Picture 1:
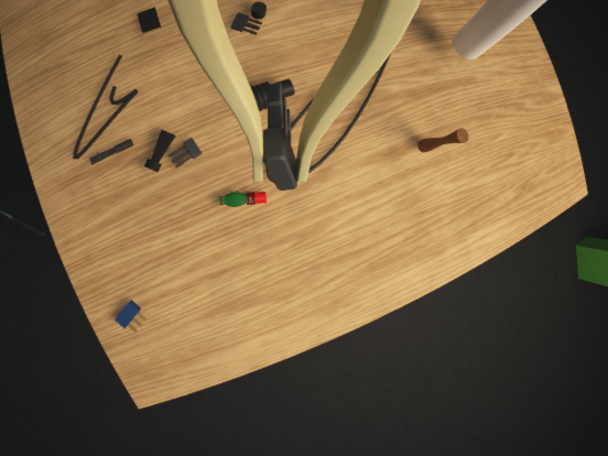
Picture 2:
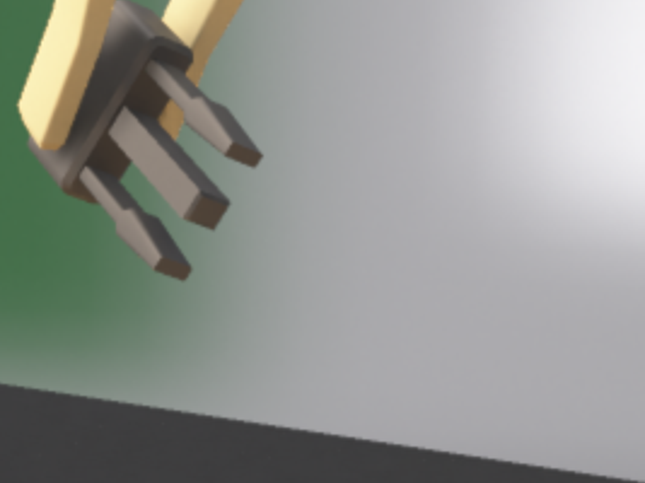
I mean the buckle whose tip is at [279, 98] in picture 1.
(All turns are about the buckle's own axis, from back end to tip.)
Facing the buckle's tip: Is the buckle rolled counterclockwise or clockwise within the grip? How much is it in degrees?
clockwise, 16 degrees

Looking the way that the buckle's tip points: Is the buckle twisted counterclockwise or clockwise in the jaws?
counterclockwise

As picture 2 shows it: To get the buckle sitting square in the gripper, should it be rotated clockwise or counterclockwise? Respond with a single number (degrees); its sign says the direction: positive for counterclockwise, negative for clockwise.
16
